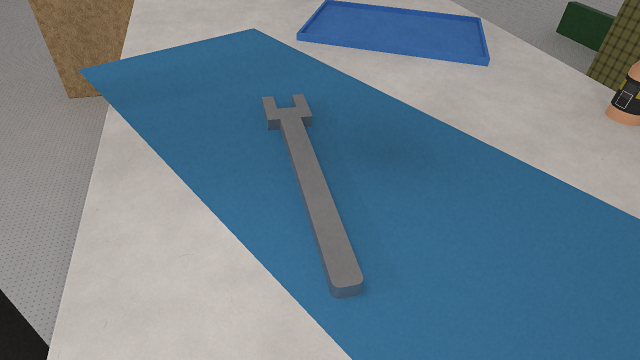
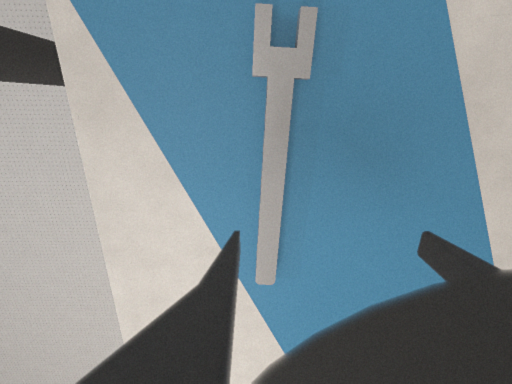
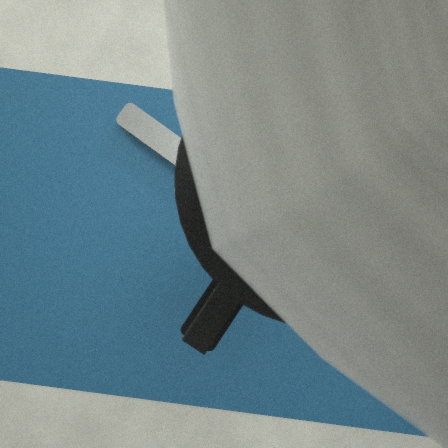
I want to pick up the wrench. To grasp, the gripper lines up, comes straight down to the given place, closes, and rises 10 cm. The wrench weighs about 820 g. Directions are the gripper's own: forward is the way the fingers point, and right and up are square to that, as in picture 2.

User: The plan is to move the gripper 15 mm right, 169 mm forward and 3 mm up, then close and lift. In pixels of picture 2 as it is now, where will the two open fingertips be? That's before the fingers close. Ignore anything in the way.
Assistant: (262, 152) and (332, 153)

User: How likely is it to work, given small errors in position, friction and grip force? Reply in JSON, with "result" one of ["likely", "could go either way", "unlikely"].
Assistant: {"result": "could go either way"}
